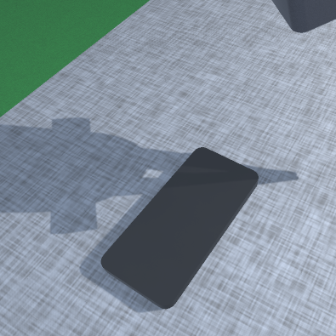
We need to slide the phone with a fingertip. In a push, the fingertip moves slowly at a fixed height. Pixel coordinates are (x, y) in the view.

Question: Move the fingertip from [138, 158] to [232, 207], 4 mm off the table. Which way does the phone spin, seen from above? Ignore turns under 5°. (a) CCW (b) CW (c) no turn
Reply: b

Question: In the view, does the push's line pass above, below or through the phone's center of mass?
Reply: Above it

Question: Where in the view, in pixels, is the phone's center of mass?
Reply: [186, 217]
